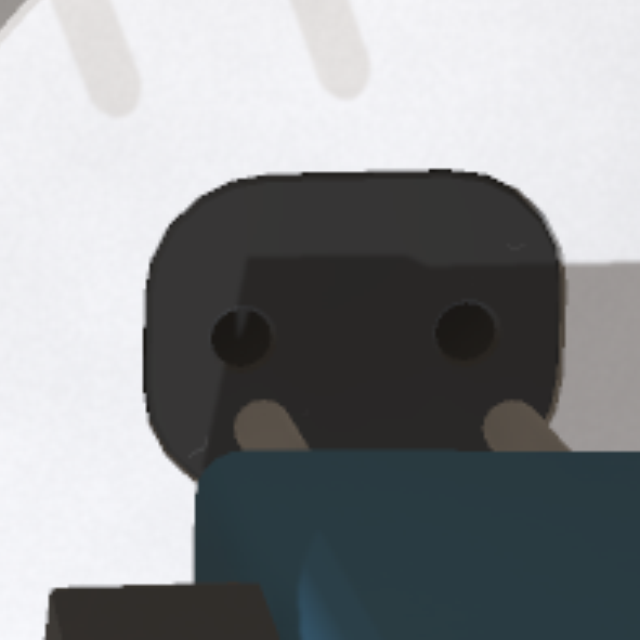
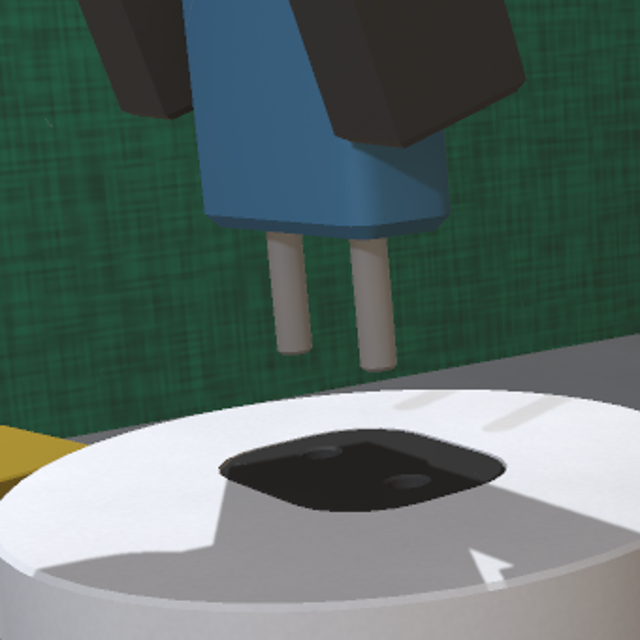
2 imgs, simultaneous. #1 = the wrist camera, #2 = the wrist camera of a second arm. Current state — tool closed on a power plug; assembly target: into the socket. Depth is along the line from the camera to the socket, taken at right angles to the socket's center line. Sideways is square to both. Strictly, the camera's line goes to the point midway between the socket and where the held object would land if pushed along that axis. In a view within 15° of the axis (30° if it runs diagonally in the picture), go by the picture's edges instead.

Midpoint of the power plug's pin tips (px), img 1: [384, 424]
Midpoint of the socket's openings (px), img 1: [354, 336]
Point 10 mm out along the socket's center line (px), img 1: [400, 389]
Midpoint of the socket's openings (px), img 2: [362, 466]
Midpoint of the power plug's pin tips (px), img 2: [335, 360]
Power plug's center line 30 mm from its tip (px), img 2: [313, 115]
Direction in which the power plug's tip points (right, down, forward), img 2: [0.06, 0.98, 0.19]
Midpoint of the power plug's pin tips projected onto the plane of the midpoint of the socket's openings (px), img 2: [343, 464]
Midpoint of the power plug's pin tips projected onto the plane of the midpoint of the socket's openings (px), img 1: [325, 350]
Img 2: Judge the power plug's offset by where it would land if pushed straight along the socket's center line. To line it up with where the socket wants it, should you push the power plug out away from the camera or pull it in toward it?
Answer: Pull in
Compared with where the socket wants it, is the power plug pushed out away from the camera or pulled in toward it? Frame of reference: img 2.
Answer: Pushed out
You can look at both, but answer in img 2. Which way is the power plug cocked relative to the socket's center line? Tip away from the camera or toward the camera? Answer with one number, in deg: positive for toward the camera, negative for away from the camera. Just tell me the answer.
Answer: 2
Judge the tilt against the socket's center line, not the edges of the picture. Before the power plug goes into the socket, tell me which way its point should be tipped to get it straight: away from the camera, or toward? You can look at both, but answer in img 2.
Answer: Away
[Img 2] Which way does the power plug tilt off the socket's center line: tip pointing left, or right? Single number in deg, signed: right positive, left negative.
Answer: 1
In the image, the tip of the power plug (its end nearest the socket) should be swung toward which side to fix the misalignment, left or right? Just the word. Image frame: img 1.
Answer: left
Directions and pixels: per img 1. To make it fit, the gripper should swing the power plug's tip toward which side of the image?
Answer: Left
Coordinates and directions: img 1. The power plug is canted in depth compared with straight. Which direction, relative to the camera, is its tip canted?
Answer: Away from the camera
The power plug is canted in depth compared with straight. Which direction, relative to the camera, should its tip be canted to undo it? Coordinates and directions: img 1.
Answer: Toward the camera
